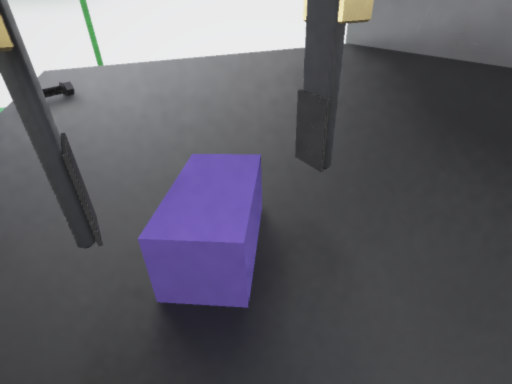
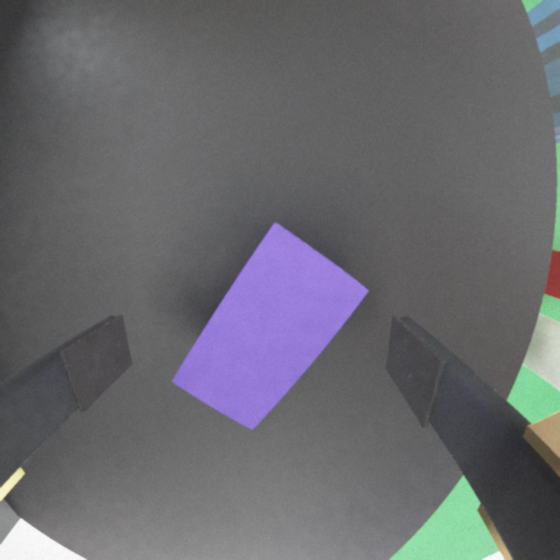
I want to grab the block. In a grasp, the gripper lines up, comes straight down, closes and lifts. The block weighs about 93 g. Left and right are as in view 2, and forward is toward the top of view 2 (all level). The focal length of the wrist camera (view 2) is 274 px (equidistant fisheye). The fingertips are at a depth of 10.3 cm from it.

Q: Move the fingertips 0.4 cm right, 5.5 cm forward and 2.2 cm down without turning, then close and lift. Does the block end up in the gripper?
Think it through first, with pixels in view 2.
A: Open fingertips: [148, 211] and [387, 205]
Their height above the table: 0.7 cm
Way in: clear.
The fingers overlap it by 2.8 cm from their tips.
They only catch its edge, so the first finger pushes it aside.
Answer: No.
